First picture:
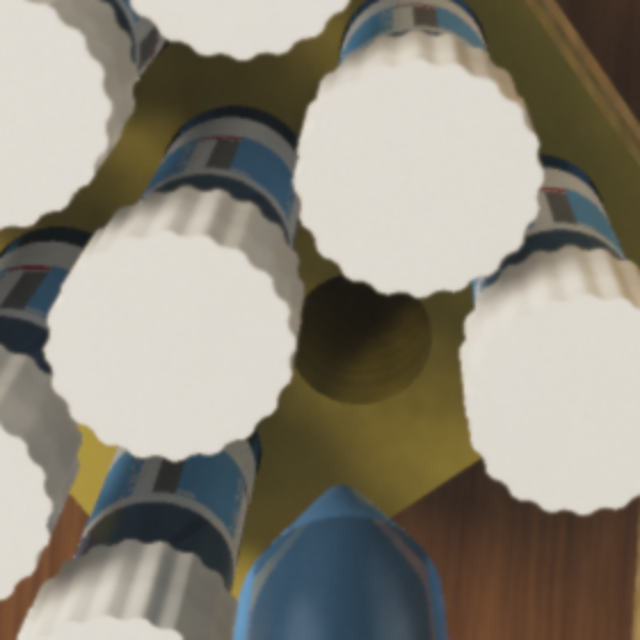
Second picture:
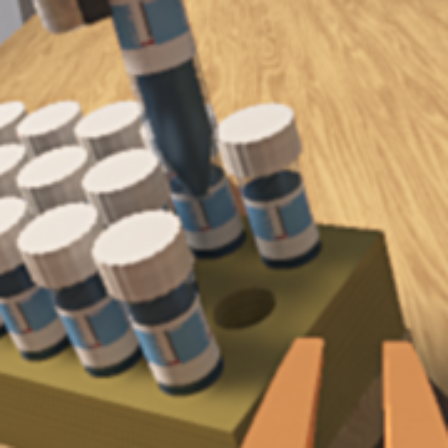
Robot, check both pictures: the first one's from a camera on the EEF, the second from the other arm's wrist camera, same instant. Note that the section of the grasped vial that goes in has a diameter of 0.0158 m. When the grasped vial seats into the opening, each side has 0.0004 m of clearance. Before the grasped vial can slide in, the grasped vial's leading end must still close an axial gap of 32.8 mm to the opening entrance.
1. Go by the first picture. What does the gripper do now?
Swing the grasped vial's tail end 2° left and 3° away from the camera, pivoting on its tip. Move the grasped vial 1 mm right and 1 mm away from the camera. Then guide it straight in.
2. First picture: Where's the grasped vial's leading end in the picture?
[341, 505]
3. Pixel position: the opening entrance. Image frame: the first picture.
[360, 338]
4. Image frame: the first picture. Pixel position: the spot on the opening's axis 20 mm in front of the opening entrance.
[354, 436]
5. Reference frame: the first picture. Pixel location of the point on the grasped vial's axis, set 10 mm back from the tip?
[341, 576]
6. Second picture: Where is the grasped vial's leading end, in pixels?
[201, 197]
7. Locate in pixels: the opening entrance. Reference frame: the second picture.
[244, 308]
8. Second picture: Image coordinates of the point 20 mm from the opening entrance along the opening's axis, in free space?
[221, 242]
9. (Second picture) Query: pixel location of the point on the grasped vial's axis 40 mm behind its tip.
[154, 35]
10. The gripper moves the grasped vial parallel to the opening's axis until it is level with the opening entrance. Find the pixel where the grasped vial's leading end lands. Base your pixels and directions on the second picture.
[239, 307]
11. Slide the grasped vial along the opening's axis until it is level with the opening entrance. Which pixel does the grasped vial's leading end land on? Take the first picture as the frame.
[354, 328]
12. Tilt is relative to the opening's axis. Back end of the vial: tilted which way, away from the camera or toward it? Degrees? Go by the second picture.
Away from the camera, 3°
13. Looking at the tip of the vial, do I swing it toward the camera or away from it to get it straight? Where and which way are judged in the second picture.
Away
